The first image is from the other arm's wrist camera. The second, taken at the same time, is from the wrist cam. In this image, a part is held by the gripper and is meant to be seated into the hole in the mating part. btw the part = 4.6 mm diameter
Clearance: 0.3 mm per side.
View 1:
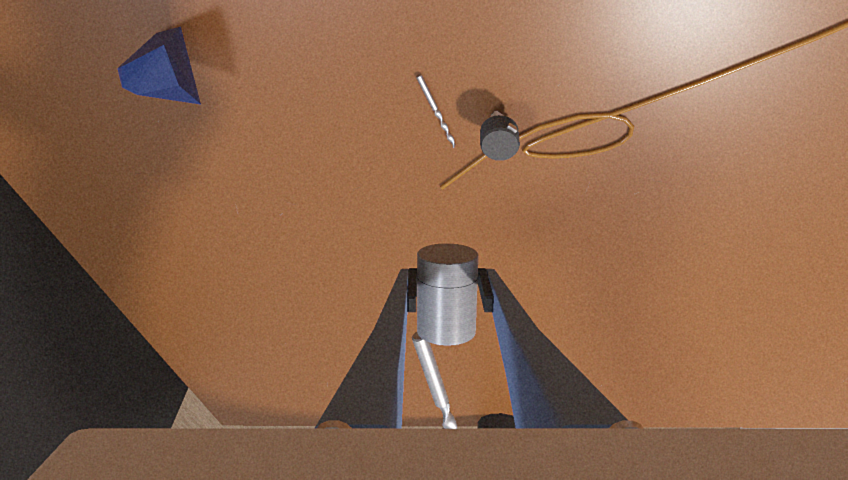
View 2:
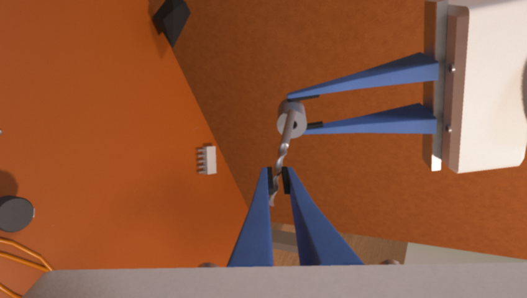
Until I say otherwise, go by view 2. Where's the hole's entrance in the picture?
(291, 124)
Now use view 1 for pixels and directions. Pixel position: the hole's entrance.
(446, 330)
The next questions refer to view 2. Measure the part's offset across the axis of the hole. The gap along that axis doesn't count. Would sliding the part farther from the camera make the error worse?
No
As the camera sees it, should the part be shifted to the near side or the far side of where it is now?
the far side
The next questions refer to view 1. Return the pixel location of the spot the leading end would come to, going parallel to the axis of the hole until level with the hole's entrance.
(418, 332)
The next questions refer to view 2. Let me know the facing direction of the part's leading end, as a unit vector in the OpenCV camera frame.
[0.21, -0.68, 0.71]
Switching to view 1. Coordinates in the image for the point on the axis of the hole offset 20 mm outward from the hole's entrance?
(445, 389)
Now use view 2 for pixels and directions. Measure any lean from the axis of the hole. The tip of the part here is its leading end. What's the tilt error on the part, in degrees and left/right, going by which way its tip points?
10.4° right
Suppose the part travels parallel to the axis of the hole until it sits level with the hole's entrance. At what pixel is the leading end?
(292, 111)
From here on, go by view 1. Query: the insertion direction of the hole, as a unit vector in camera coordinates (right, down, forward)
[0.00, -0.95, -0.31]
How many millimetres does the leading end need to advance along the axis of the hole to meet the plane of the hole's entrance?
1 mm
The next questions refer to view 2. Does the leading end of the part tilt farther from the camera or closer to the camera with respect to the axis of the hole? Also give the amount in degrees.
Closer, 16.1°
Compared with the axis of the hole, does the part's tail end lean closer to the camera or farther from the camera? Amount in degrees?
Farther, 16.1°
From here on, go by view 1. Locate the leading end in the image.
(418, 335)
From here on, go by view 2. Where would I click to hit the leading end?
(292, 111)
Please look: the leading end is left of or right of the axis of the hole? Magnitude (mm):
Right, 1 mm
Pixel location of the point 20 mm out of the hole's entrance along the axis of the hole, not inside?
(292, 139)
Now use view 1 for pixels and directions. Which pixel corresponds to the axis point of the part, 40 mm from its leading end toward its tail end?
(450, 426)
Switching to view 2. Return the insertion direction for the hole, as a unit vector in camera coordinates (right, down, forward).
[0.06, -0.44, 0.89]
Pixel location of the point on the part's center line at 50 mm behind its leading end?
(276, 178)
